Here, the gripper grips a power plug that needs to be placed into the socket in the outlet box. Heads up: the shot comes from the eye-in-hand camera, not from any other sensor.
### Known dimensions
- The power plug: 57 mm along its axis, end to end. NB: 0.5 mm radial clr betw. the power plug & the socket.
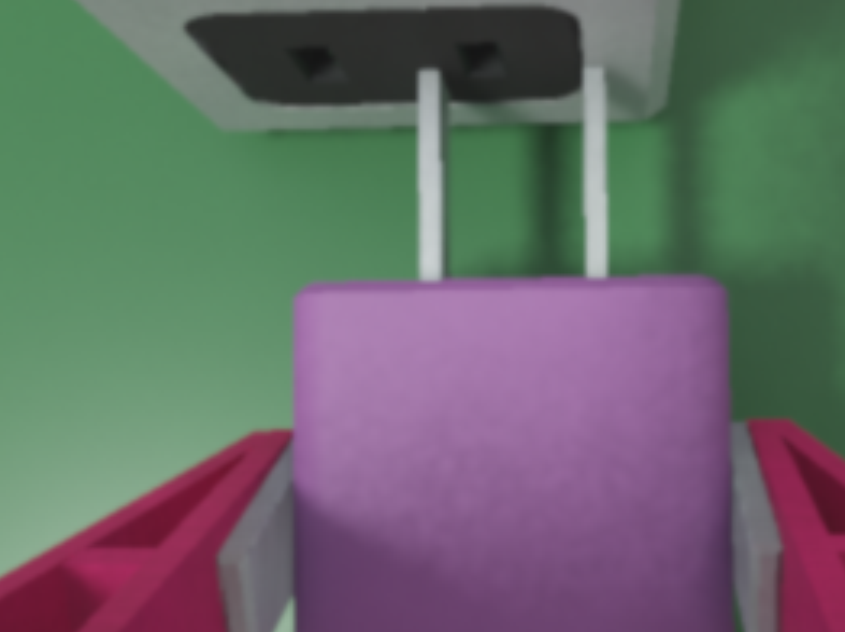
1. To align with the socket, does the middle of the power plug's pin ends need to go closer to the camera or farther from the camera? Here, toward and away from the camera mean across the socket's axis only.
closer
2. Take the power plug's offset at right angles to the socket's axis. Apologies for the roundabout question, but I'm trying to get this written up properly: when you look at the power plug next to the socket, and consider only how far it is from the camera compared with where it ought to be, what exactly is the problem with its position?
It's too far from the camera
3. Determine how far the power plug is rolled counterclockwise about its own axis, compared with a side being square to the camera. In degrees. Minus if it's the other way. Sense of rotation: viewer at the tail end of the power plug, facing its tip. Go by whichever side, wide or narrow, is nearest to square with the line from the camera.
4
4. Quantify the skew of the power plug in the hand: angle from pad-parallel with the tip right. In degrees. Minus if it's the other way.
0
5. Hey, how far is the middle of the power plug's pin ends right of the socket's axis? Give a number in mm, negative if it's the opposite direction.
8.9
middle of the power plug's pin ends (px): (514, 77)
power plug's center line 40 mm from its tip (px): (519, 585)
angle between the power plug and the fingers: 68°
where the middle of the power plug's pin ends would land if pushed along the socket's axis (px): (514, 73)
